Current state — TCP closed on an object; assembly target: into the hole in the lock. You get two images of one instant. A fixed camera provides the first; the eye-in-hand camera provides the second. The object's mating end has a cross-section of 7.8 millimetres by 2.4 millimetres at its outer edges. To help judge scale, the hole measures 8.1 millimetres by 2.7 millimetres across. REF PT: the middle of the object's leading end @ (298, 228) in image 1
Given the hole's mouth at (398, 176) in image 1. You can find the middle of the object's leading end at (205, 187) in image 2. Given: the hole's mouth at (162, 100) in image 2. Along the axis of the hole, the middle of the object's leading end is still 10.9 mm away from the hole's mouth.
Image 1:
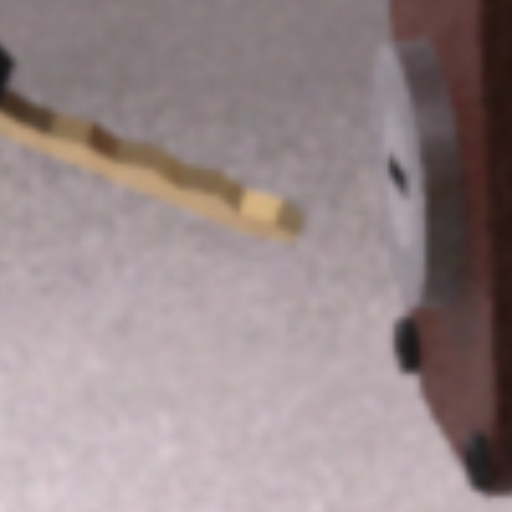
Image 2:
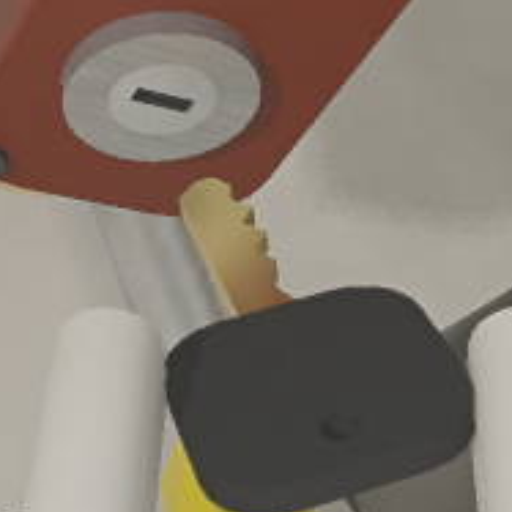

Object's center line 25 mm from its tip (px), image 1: (52, 128)
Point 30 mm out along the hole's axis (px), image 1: (85, 206)
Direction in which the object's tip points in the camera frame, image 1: [0.88, 0.31, 0.37]
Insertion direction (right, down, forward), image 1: [0.97, -0.13, 0.22]
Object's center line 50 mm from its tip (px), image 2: (330, 418)
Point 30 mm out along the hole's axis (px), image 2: (182, 301)
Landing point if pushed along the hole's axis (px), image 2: (197, 120)
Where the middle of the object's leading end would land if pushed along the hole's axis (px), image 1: (412, 217)
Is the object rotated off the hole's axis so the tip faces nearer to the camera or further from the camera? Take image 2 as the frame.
Further
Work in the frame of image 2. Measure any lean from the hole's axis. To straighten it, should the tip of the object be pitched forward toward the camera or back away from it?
The tip should be pitched forward toward the camera.
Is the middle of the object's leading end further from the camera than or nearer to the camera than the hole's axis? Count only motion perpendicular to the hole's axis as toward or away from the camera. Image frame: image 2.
Further
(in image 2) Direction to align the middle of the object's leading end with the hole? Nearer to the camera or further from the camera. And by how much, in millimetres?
Nearer, 4.8 mm
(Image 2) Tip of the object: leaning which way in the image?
Left
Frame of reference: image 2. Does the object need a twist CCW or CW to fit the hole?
It needs a 30° twist CW.
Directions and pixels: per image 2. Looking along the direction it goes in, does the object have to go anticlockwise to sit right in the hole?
No
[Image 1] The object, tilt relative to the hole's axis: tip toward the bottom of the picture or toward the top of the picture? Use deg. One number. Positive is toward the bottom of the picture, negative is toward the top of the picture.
27
